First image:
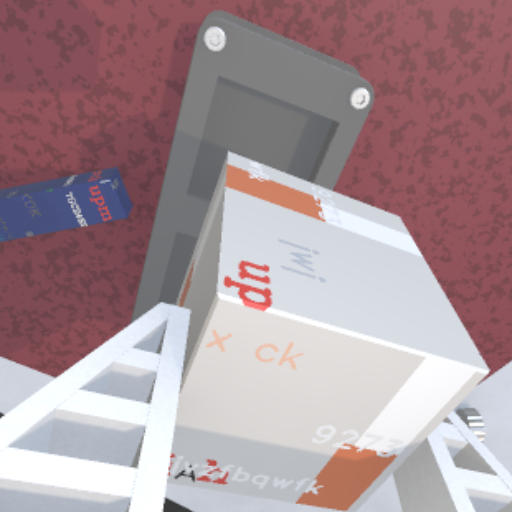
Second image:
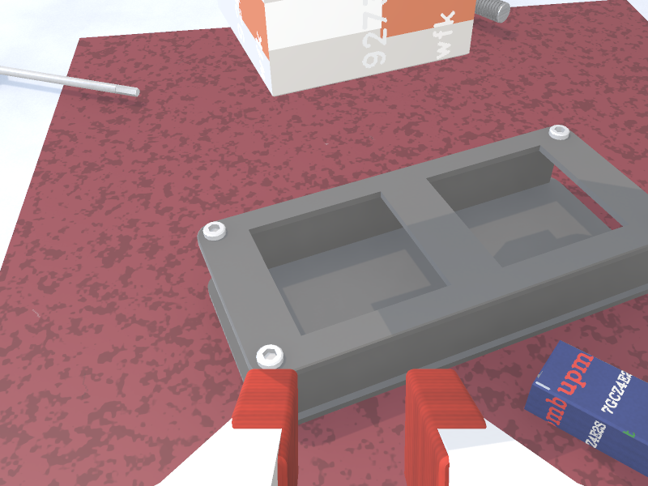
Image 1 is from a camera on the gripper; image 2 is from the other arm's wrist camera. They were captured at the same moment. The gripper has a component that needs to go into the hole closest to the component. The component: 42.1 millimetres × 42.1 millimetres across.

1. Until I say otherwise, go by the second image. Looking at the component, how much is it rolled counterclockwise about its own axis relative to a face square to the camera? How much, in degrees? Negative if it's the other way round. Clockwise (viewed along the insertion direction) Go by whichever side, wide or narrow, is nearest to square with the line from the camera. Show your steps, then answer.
Across its leading end, its midline runs from (245, 48) to (420, 13)
Square to the camera, that would run from (242, 32) to (430, 28)
So it's rolled about 21° counterclockwise
Answer: 21
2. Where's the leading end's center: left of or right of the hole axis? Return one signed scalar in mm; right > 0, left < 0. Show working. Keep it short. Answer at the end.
Leading end at (335, 30), hole at (345, 255)
Gap along the axis ≈ 66.0 mm
Pushed straight in, it lands at (339, 247)
Its miss has a component of 6.1 px left
Scale that way ≈ 3.52 px/mm
Offset = 6.1 / 3.52 = 1.7 mm
Answer: -1.7
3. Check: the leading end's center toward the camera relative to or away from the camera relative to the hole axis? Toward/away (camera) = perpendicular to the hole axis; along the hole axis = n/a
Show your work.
The second image: leading end at (335, 30), hole at (345, 255)
The first image: leading end at (282, 260), hole at (260, 160)
Let g be the gap along the axis, d the offset away from the second image's camera, and s the offset to the right in the second image
s ≈ -1.7 mm
In the second image it looks 49.2 mm out along the axis: 0.71 g + 0.7 d = 49.2
In the first image it looks 3.6 mm across the axis (right is positive): 0.69 d - 0.73 s = 3.6
Solving: g = 65.9 mm, d = 3.4 mm
Answer: Away
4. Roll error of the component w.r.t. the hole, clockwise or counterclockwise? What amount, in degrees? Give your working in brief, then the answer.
Across its leading end, its midline runs from (245, 48) to (420, 13)
Matched to the hole, that would run from (246, 50) to (419, 12)
So it's rolled about 2° clockwise
Answer: 2 degrees clockwise
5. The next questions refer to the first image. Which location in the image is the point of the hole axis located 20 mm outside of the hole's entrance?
(261, 182)
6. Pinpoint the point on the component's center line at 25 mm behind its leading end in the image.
(290, 325)
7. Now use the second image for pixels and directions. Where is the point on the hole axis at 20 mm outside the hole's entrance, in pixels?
(344, 201)
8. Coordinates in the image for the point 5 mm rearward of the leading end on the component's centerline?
(335, 8)
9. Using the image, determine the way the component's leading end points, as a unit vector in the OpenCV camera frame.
[0.03, 0.72, 0.69]
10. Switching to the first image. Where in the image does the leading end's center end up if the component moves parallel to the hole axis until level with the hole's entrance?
(270, 163)
